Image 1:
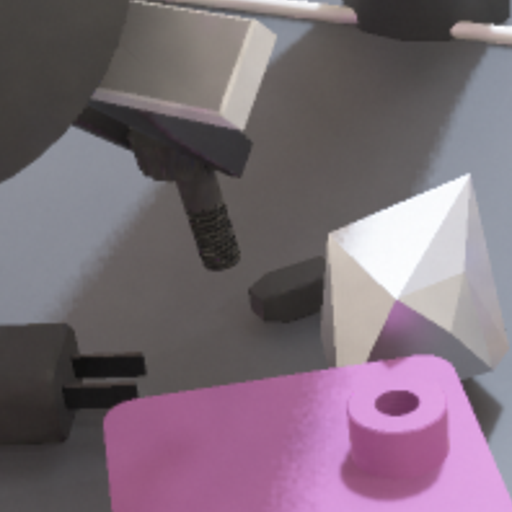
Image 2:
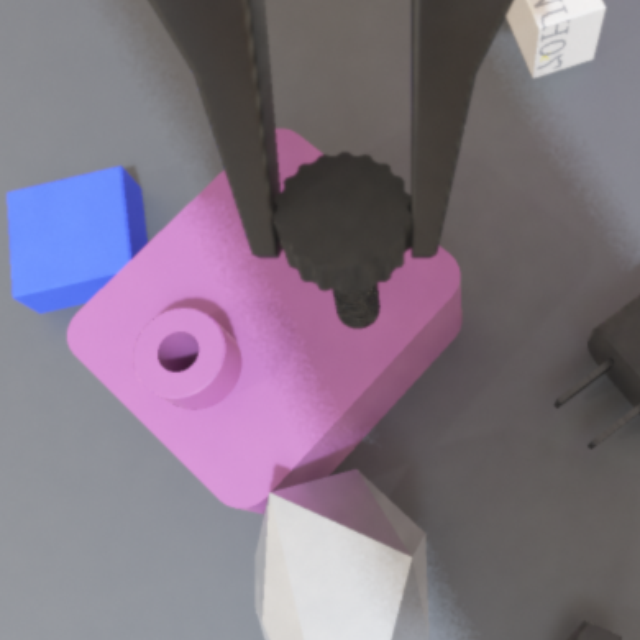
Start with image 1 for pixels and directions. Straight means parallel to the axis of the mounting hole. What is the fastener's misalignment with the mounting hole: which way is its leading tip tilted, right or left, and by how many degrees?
Right, 8 degrees

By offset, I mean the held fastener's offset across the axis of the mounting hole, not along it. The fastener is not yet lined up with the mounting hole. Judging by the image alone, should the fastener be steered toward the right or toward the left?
Toward the right

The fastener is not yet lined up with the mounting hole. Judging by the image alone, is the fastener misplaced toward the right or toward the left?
Toward the left

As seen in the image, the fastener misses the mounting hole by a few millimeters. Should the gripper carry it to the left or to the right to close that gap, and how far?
To the right, 31.3 mm

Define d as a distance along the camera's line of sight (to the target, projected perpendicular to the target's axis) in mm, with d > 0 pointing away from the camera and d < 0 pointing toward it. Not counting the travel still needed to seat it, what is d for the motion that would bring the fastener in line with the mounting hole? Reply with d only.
-27.1

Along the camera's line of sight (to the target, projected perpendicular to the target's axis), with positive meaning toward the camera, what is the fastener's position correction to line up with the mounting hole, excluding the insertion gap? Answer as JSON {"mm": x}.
{"mm": 27.1}

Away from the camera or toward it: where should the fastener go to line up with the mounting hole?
Toward it

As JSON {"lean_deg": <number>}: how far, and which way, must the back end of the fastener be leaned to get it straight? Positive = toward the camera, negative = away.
{"lean_deg": -2}

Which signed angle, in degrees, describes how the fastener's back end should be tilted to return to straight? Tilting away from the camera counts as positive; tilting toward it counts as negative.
+2°

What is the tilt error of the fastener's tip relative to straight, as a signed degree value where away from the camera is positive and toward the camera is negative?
+2°
